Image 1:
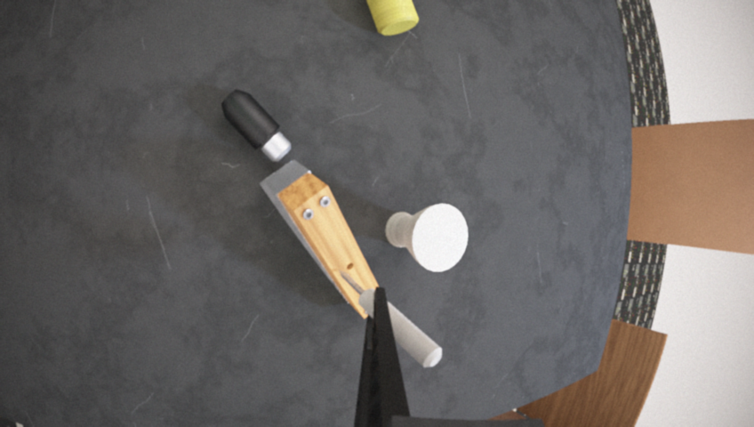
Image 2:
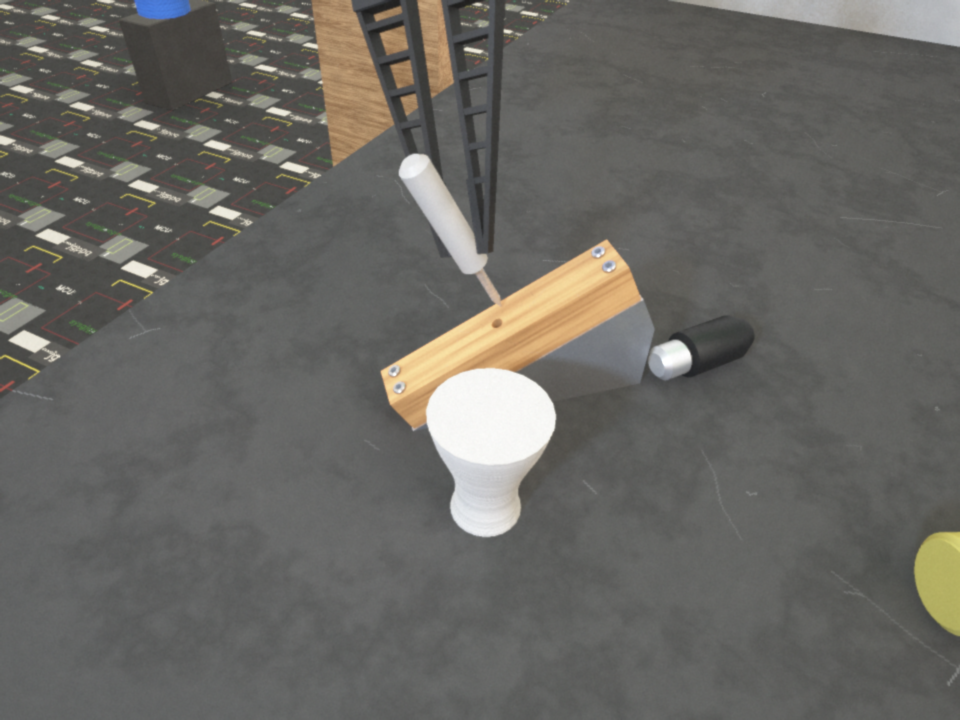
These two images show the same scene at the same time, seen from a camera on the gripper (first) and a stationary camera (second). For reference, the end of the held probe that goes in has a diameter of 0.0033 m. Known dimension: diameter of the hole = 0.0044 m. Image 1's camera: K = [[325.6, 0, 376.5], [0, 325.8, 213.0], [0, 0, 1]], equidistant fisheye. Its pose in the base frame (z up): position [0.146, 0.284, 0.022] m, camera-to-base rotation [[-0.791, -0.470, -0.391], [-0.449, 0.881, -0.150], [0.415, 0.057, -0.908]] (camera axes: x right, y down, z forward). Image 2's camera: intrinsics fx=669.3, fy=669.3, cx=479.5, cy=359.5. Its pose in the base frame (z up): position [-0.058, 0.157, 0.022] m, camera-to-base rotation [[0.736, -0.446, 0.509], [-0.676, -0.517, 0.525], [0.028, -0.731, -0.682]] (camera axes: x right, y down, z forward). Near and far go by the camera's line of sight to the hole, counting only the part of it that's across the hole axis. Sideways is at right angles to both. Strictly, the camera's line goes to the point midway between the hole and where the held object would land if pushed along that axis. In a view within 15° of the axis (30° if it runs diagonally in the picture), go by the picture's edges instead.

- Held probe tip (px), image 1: [338, 269]
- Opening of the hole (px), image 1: [350, 266]
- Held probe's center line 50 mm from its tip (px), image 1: [403, 331]
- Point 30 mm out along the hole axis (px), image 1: [385, 299]
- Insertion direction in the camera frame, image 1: [-0.61, -0.42, 0.67]
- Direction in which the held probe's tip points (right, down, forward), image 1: [-0.61, -0.41, 0.67]
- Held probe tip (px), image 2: [501, 306]
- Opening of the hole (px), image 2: [497, 323]
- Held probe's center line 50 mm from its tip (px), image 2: [440, 209]
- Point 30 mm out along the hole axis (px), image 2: [461, 269]
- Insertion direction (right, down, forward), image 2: [0.41, 0.57, 0.71]
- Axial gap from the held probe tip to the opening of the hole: 1 mm
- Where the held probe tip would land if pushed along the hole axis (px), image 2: [501, 307]
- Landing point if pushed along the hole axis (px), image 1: [338, 269]
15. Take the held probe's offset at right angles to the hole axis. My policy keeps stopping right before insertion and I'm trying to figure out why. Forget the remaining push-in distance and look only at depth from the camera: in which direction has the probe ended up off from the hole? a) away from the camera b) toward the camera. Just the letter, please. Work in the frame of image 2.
a
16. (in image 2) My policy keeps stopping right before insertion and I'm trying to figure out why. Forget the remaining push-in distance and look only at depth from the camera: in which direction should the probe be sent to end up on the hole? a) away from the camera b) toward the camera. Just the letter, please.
b
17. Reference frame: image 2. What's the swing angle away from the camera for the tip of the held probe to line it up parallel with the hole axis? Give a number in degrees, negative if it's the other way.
-0.4
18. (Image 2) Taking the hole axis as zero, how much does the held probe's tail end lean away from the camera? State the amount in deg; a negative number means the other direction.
-0.4
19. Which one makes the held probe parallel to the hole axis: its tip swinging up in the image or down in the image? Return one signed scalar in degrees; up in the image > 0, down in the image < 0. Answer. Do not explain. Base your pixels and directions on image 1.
+0.4
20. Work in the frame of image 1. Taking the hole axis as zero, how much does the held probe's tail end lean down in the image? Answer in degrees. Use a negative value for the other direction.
-0.4
